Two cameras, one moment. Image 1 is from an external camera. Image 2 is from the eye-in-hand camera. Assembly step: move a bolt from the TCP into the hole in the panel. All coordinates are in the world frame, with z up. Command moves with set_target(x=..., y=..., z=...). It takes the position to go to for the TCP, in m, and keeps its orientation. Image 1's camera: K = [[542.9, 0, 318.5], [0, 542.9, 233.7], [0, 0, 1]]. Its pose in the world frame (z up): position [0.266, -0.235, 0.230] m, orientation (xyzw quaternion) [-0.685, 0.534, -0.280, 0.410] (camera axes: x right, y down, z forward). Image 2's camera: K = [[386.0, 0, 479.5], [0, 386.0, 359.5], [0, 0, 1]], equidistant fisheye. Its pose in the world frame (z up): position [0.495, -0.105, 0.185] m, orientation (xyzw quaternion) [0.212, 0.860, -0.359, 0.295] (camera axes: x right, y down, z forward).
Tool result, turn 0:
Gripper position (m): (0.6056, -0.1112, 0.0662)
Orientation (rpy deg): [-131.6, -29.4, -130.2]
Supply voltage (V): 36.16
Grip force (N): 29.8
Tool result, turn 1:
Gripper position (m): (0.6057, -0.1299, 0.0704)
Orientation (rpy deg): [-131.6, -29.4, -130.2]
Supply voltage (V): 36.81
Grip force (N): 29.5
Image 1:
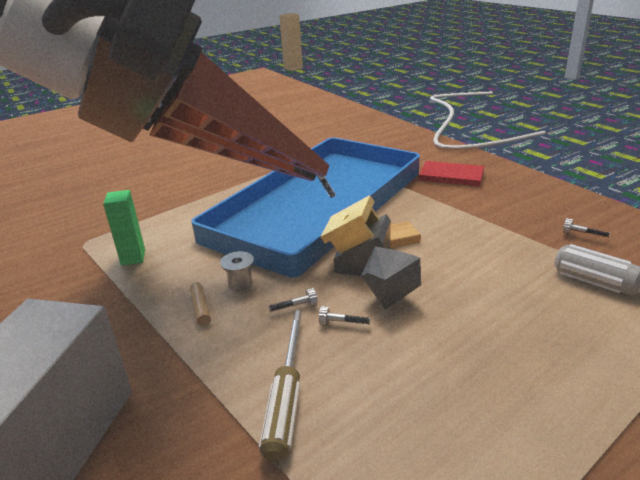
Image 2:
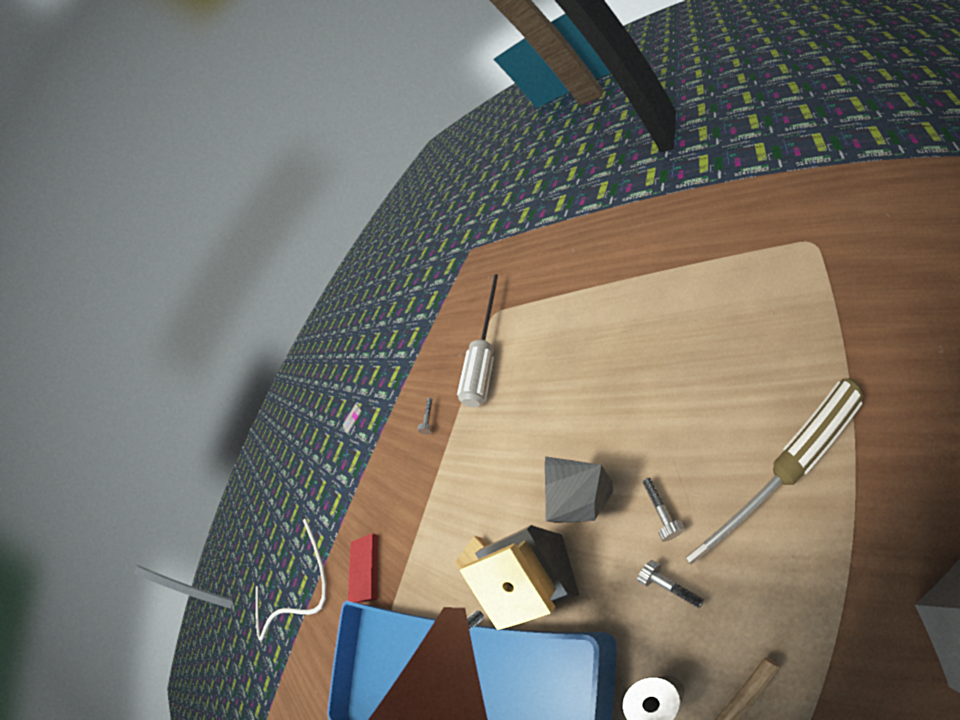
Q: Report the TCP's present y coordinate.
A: -0.1299

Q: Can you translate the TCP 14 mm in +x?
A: set_target(x=0.6197, y=-0.1299, z=0.0704)

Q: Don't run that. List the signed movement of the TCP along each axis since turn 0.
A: (0.0001, -0.0187, 0.0042)
